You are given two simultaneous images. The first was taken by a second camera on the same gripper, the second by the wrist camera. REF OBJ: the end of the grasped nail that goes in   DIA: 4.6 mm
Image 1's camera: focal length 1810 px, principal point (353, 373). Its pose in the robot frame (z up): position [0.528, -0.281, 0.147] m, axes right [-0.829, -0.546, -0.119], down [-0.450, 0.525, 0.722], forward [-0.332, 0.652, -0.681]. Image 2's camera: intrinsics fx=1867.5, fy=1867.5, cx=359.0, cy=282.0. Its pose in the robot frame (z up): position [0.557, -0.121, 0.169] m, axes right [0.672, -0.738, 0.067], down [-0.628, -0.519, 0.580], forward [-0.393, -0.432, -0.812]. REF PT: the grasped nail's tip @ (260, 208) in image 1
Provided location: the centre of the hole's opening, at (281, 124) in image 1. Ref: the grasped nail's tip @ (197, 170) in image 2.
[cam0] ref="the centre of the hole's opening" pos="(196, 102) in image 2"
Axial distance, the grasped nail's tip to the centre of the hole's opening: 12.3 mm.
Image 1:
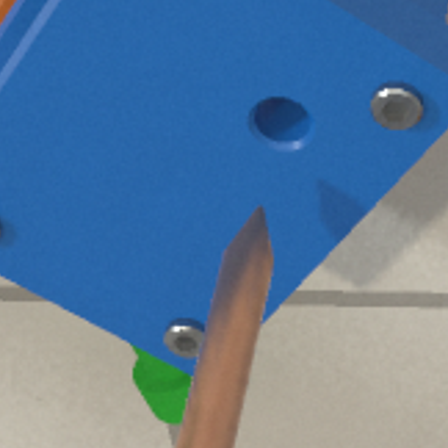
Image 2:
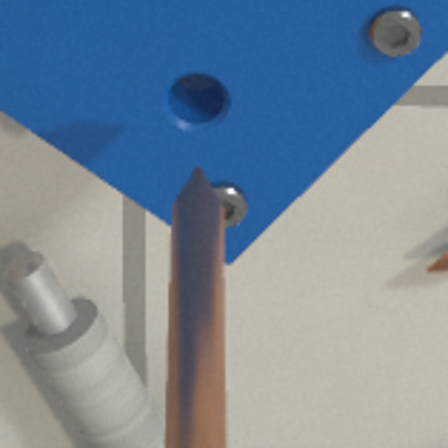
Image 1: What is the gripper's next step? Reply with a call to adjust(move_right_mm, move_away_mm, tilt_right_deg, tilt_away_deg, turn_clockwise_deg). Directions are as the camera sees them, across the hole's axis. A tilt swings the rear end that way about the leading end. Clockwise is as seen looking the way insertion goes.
adjust(0.1, 0.1, 0, 0, 0)
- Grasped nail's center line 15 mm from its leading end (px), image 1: (233, 326)
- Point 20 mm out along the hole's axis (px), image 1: (248, 268)
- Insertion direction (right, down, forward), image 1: [0.12, -0.72, 0.68]
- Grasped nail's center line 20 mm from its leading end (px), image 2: (196, 301)
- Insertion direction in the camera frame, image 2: [-0.07, -0.58, 0.81]
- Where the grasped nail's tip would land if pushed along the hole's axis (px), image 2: (198, 101)
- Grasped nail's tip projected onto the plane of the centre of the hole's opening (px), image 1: (280, 122)
